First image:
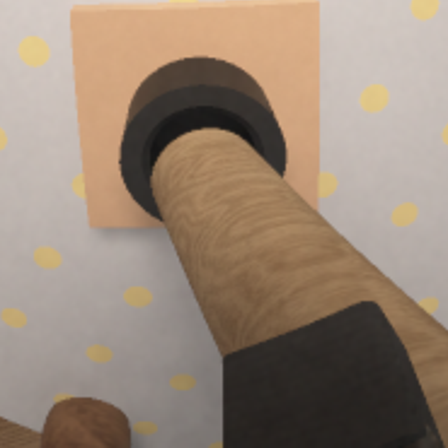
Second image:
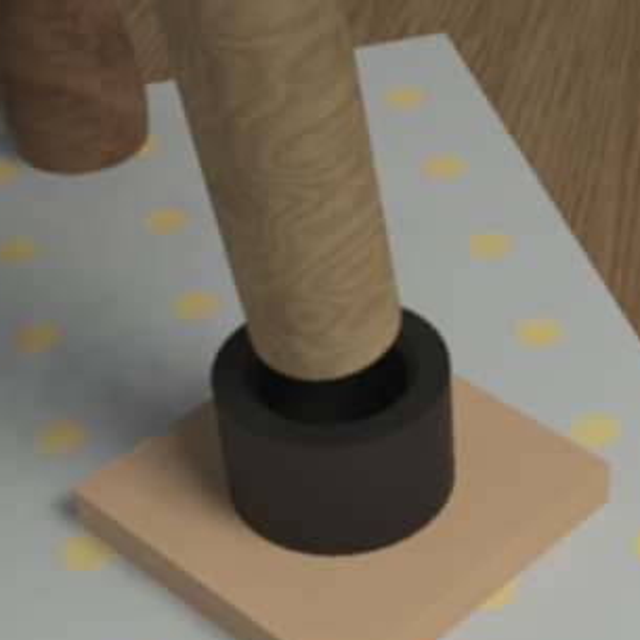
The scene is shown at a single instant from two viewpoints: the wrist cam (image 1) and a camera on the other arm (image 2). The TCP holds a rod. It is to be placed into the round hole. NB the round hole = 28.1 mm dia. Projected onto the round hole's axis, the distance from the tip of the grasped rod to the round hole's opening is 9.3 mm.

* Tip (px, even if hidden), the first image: (205, 177)
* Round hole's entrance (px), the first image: (203, 161)
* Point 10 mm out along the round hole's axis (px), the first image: (205, 178)
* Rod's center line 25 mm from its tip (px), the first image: (231, 217)
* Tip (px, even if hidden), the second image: (327, 327)
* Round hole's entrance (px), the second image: (331, 367)
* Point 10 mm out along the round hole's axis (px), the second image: (326, 324)
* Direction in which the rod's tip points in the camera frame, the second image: [0.06, 0.57, 0.82]
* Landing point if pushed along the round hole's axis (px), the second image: (331, 367)
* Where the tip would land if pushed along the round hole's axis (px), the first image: (203, 161)
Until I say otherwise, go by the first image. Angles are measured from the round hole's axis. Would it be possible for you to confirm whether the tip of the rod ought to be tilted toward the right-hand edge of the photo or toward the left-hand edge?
It ought to be tilted toward the right-hand edge.
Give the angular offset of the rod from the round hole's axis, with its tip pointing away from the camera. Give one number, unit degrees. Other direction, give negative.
4
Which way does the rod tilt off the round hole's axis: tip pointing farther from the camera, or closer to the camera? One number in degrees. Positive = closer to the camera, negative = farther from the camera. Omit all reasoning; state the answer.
-4
